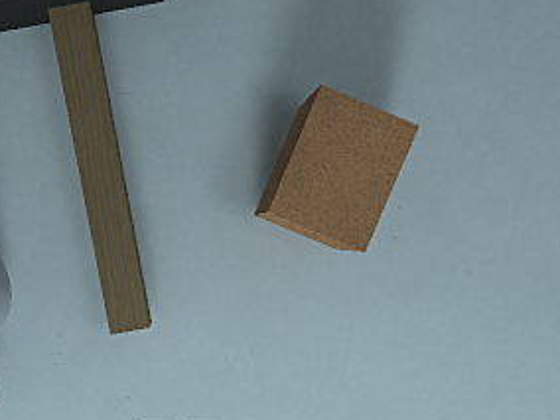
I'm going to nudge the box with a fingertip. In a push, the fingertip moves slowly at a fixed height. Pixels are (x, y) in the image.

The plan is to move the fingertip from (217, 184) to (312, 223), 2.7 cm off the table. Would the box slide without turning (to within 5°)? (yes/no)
no
